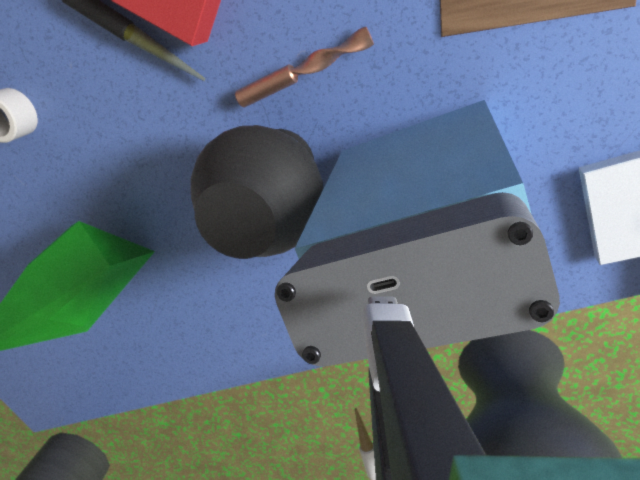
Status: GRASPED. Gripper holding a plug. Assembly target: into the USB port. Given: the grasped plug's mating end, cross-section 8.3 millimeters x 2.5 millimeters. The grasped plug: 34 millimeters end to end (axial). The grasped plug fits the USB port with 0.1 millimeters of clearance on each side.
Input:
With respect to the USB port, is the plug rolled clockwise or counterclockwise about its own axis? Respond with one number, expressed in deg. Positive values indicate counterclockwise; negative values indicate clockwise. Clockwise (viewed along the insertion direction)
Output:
-23.0
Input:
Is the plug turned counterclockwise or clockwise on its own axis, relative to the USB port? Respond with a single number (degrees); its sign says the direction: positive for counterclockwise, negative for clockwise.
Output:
-23.0
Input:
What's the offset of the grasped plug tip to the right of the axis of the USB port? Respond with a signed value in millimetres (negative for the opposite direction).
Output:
1.2
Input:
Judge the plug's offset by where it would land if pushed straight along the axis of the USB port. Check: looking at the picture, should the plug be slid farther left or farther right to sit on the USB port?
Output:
Farther left
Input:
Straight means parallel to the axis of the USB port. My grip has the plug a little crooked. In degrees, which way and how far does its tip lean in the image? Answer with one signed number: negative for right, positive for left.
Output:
16.8°
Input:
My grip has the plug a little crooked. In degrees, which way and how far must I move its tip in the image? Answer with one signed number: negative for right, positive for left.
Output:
-16.8°
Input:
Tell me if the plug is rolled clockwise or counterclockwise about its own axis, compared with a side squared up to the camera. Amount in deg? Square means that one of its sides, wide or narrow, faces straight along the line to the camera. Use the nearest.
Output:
clockwise, 15.1 degrees
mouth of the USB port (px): (383, 284)
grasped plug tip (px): (382, 299)
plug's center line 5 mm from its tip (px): (384, 309)
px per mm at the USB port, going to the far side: 3.0
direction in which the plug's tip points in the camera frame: [0.00, -0.43, 0.90]
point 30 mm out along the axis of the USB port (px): (365, 332)
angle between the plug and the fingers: 0.0 degrees
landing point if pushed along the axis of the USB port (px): (386, 288)
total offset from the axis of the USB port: 1.4 mm
